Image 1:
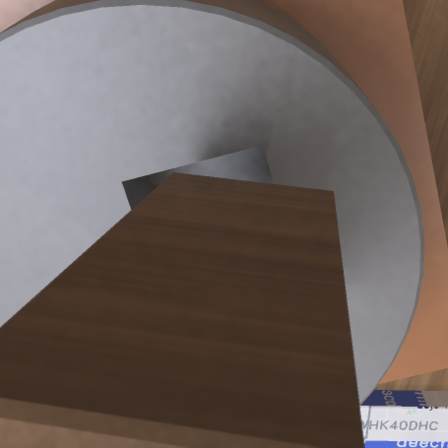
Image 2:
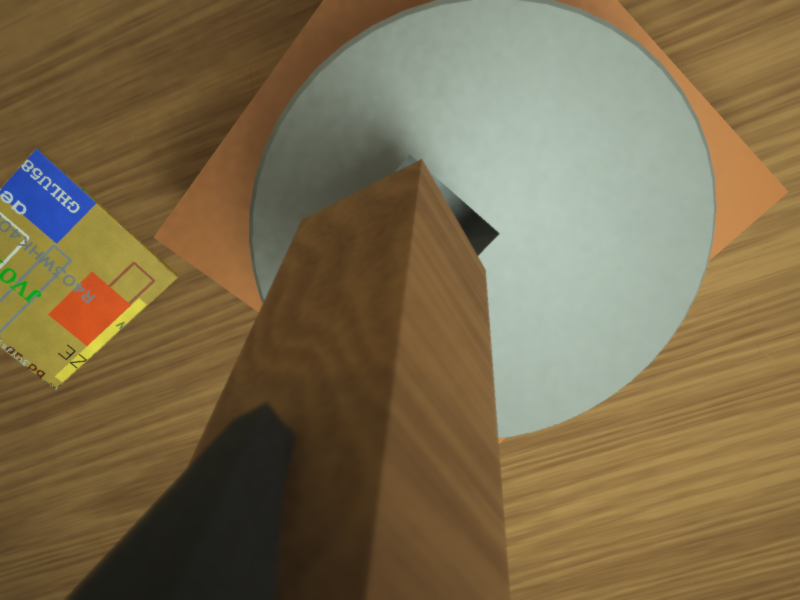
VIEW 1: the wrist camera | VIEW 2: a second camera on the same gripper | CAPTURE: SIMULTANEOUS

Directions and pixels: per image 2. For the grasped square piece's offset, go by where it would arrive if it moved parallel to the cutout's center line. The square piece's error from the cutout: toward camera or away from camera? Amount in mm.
Toward camera, 6 mm.
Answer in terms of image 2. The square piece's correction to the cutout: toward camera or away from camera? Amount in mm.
Away from camera, 6 mm.
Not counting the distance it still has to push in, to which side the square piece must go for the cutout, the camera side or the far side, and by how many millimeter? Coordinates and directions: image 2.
To the far side, 6 mm.
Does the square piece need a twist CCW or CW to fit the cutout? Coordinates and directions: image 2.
It needs a 20° twist CCW.
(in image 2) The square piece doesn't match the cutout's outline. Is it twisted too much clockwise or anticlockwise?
clockwise
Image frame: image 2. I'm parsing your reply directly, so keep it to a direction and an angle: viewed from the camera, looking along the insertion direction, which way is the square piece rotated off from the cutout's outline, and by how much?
clockwise 20°
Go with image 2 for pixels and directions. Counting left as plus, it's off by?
6 mm
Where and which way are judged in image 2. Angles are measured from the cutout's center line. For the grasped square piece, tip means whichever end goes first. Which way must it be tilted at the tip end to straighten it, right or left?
left
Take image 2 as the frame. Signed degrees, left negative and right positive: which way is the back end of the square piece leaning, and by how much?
-5°
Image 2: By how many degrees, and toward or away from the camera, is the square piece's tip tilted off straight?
13 degrees, toward the camera.
